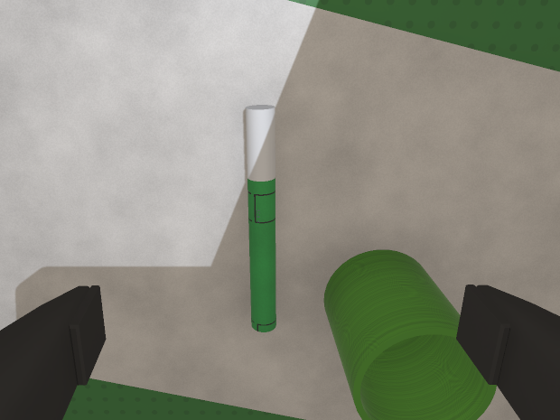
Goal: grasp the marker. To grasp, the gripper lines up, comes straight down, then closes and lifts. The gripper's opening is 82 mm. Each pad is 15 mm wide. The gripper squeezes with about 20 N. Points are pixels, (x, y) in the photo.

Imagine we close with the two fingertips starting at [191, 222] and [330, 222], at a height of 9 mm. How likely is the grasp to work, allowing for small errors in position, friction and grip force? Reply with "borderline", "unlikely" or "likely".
borderline
